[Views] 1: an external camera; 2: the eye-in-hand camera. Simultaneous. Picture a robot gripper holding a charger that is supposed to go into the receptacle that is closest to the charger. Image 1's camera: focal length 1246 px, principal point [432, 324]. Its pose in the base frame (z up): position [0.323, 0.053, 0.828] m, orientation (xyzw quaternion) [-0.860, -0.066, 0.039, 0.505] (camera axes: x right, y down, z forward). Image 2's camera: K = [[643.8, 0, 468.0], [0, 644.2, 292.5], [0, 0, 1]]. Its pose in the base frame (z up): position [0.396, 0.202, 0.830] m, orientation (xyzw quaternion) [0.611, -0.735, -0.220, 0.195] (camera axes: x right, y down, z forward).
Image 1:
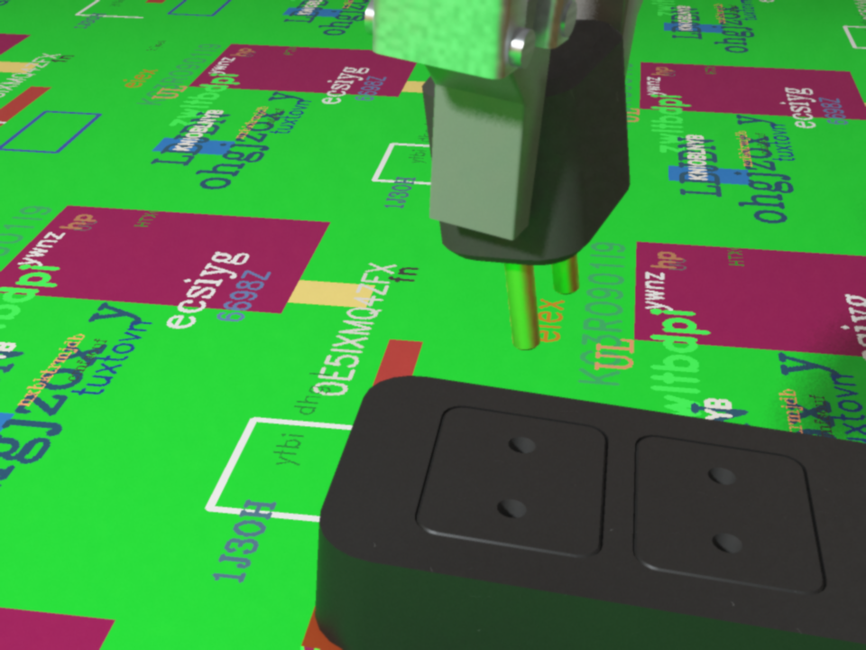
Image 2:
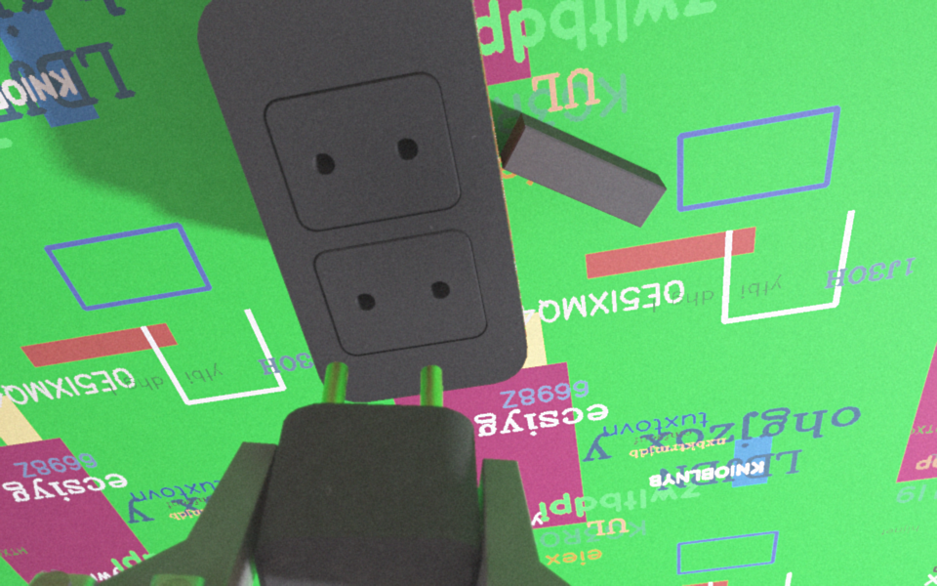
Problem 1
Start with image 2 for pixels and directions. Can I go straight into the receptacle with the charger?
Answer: No. Tilt the charger's back end 5° left and 11° to the near side, pivoting on its tip. Roll it 16° counterclockwise, as seen from its back end. Shift the charger 1 mm right and 1 mm to the far side. Then guide it straight in.
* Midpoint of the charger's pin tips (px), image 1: [547, 316]
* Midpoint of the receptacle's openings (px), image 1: [516, 475]
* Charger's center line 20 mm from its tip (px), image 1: [537, 203]
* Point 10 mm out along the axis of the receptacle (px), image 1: [523, 428]
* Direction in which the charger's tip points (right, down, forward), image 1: [0.12, 0.87, 0.47]
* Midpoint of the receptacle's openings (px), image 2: [402, 296]
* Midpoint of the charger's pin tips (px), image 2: [384, 369]
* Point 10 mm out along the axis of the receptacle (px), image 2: [398, 317]
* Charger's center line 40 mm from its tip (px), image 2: [371, 558]
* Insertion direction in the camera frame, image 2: [0.00, -0.49, 0.87]
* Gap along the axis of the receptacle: 32 mm
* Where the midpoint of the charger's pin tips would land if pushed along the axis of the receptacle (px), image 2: [399, 292]
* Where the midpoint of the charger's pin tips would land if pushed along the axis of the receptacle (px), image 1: [524, 474]

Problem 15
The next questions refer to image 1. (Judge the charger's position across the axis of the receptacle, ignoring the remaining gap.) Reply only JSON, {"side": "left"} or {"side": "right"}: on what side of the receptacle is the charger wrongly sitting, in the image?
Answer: {"side": "right"}

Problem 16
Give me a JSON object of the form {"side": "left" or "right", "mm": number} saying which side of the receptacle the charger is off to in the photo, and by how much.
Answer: {"side": "right", "mm": 1}
